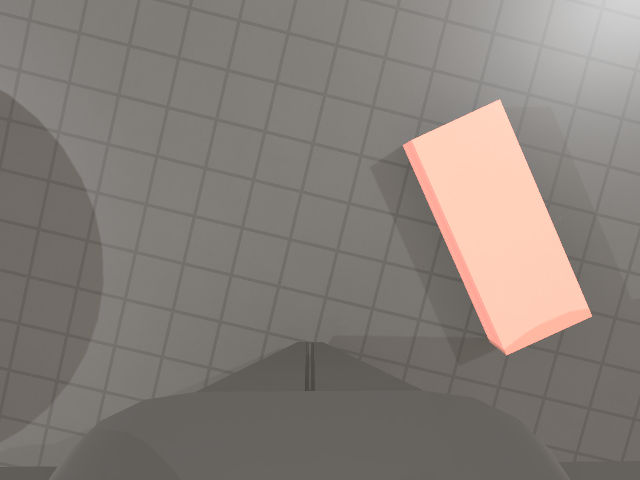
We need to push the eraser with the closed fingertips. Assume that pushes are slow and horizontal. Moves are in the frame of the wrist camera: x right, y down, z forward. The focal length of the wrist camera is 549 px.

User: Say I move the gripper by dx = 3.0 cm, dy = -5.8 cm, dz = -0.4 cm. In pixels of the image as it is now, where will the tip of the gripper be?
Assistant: (433, 130)

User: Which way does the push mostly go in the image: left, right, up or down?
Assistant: up

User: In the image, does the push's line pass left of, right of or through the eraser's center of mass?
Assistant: Left of it

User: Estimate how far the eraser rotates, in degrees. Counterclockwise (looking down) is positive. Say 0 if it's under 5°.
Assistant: -22
